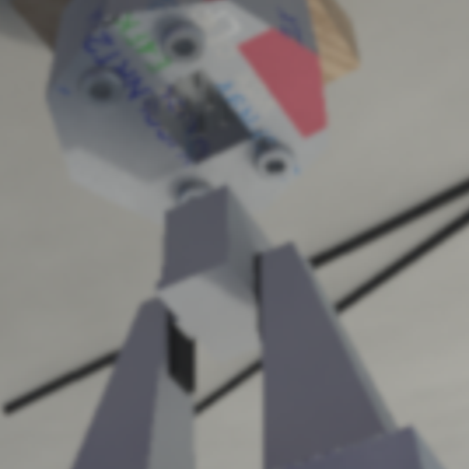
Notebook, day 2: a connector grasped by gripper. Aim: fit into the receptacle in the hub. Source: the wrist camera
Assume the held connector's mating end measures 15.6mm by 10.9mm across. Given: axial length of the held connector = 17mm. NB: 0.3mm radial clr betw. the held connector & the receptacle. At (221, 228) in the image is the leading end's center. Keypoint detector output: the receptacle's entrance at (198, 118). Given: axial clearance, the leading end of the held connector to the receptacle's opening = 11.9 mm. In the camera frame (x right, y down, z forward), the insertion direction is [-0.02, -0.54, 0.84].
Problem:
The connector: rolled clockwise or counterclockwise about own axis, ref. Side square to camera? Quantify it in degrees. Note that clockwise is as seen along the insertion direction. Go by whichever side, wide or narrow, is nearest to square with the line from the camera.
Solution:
29° counterclockwise
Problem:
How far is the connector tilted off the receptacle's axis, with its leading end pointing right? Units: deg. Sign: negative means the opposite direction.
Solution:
1
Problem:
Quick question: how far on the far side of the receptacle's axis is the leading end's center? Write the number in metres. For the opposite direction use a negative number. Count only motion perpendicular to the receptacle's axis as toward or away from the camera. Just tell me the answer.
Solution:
0.0124
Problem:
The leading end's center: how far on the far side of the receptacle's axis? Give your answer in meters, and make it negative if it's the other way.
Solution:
0.0124
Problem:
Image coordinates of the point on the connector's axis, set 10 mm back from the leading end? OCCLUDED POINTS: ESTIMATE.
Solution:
(222, 277)
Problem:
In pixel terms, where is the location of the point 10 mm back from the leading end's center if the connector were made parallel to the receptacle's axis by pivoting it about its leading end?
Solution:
(223, 278)
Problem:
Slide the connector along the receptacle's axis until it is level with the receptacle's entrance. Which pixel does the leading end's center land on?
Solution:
(218, 176)
